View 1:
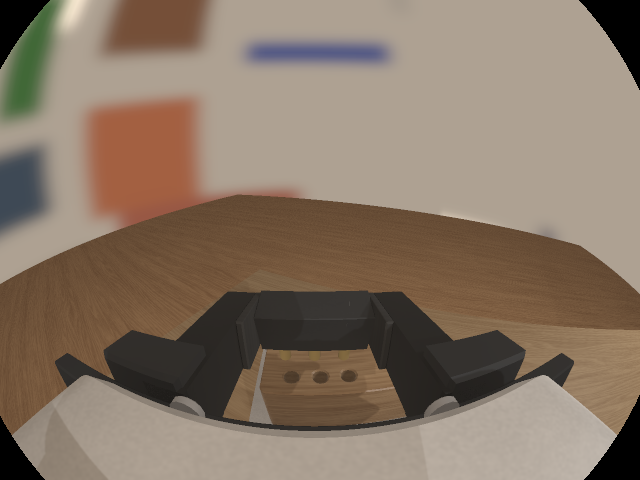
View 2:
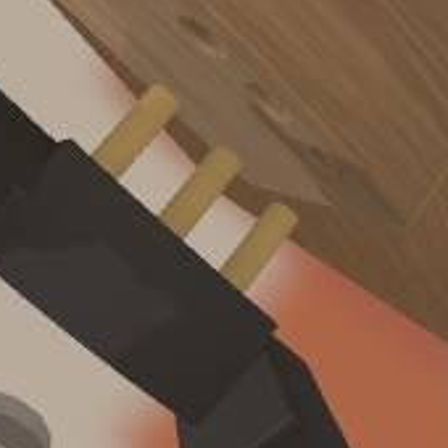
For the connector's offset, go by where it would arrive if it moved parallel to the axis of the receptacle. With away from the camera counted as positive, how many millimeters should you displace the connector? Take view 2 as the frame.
-6 mm

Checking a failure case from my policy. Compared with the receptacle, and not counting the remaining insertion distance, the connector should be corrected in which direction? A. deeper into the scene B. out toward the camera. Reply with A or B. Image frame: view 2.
B

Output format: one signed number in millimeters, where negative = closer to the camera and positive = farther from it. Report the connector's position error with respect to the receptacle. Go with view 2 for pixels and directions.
6

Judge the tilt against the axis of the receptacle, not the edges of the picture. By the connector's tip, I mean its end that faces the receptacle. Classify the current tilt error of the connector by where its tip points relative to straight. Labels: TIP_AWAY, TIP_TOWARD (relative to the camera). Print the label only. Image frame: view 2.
TIP_AWAY

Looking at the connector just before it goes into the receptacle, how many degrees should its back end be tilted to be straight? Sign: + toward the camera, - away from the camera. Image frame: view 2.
-8°

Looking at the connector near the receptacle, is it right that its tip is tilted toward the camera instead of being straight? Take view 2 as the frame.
No

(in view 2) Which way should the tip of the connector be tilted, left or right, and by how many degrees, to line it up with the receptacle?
Right, 3 degrees

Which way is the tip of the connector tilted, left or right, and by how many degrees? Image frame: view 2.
Left, 3 degrees
